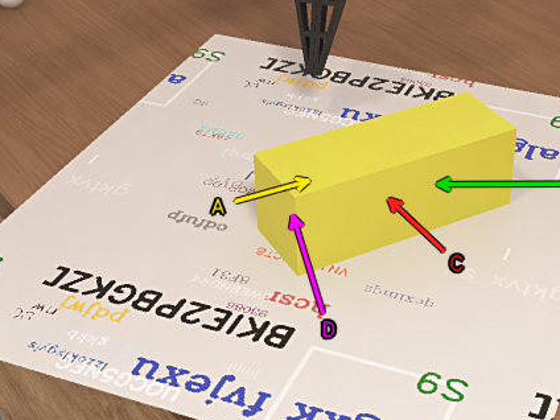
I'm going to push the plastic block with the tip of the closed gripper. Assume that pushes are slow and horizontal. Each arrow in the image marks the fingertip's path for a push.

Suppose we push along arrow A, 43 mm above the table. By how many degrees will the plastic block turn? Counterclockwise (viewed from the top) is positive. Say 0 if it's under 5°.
0
